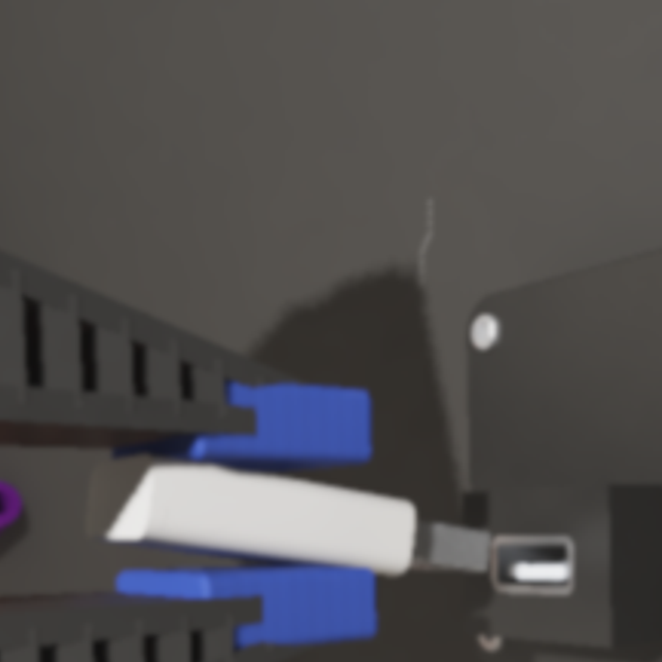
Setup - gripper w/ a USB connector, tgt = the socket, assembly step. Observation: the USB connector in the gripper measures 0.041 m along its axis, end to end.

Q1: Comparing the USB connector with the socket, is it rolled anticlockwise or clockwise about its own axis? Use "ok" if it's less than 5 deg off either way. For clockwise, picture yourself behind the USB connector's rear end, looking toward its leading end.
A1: ok
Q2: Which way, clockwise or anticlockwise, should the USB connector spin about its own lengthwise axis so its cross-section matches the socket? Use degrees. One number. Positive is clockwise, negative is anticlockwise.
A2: 0.0
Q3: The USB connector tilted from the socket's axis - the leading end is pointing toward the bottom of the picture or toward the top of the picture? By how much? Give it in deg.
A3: Down, 8.9 deg
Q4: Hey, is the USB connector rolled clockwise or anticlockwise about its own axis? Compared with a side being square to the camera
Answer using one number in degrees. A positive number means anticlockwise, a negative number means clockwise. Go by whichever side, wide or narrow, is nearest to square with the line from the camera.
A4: 5.3
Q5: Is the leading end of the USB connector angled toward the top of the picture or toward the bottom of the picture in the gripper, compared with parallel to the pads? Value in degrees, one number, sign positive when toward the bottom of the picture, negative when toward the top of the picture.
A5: 8.9
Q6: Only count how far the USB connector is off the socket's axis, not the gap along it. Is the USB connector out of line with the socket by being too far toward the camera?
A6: No
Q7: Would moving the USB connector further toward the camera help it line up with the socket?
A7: Yes
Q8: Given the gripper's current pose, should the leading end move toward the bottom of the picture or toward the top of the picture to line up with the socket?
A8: Down
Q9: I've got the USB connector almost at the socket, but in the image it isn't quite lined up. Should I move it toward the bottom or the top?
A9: bottom
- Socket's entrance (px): (531, 564)
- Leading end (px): (458, 552)
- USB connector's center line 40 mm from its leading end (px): (126, 499)
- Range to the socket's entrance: 12.7 cm
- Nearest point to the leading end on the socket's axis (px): (488, 567)
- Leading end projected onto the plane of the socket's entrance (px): (501, 550)
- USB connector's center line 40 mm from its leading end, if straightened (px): (126, 565)
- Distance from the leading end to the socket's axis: 5.7 mm
